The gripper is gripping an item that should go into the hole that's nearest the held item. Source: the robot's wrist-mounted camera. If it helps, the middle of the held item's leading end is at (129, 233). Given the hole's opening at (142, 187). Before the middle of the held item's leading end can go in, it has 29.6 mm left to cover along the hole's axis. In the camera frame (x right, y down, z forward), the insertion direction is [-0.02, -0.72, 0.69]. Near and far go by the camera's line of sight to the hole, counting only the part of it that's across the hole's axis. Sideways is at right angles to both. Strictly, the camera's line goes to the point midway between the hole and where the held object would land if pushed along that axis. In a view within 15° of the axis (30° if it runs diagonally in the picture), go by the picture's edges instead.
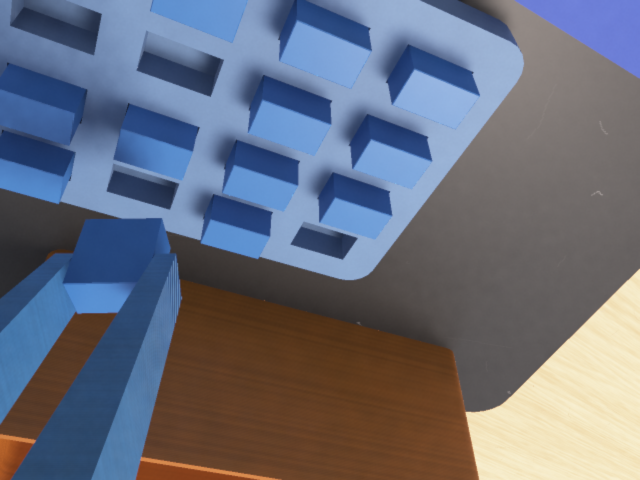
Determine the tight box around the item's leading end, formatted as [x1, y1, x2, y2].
[86, 217, 170, 249]

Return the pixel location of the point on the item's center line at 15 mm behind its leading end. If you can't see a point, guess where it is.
(116, 279)

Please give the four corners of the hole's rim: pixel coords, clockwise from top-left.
(113, 163), (179, 183), (170, 209), (106, 191)

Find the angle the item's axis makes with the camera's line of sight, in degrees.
48

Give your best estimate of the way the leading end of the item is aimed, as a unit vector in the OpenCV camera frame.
[-0.02, -0.72, 0.69]

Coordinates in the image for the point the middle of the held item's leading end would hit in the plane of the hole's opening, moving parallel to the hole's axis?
(150, 158)

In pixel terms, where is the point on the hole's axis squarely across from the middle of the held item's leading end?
(121, 262)

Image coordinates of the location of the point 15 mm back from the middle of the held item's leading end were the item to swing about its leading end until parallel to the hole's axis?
(116, 279)

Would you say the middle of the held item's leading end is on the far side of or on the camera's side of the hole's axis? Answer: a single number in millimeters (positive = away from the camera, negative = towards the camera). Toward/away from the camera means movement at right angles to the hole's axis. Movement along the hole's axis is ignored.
-11.6

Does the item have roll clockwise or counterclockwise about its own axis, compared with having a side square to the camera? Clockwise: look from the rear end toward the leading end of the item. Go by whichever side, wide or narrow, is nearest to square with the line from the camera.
Counterclockwise

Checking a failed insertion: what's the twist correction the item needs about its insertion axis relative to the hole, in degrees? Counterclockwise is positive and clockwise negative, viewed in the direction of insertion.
-24°

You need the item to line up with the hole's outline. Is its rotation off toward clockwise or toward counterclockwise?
It's off toward counterclockwise.
